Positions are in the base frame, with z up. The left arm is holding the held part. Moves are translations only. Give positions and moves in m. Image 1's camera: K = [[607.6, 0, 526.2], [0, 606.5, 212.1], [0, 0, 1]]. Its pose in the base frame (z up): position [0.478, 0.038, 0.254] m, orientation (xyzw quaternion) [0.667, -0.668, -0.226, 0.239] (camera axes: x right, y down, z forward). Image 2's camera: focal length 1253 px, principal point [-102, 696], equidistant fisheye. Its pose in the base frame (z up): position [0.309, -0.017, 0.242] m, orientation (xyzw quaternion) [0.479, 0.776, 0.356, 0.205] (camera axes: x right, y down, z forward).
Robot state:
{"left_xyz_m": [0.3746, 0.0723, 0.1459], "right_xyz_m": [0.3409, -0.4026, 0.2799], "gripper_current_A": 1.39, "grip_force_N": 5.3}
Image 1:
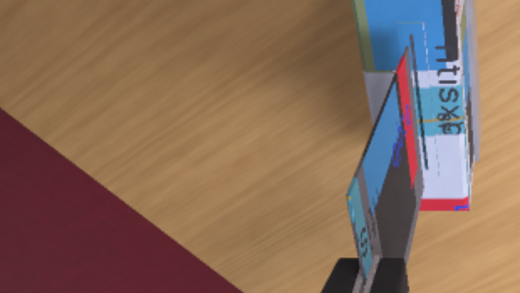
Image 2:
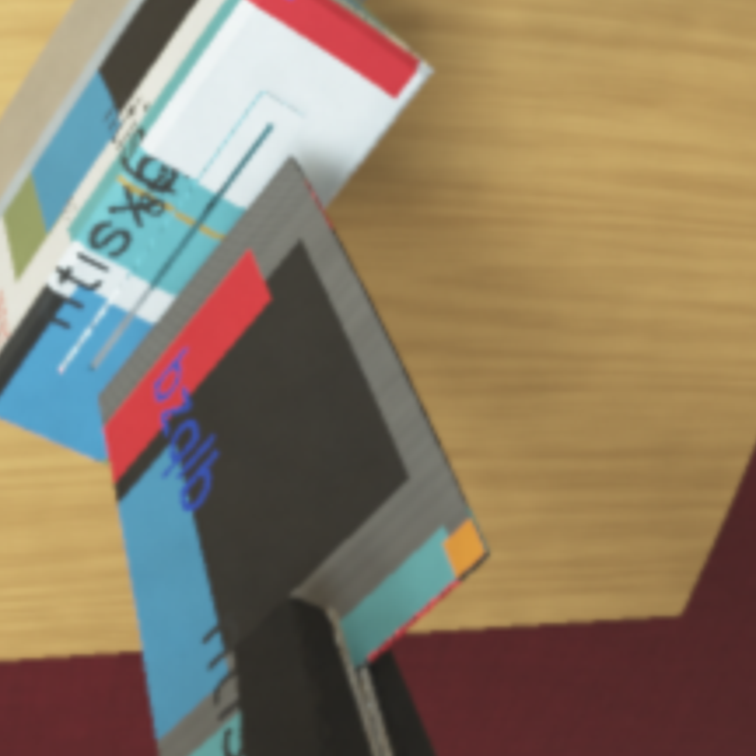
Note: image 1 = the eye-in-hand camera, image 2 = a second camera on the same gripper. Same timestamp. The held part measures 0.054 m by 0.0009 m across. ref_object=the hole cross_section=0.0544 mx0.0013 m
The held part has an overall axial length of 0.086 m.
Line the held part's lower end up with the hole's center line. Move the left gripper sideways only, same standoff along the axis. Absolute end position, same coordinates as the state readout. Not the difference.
[0.3745, 0.0722, 0.1459]
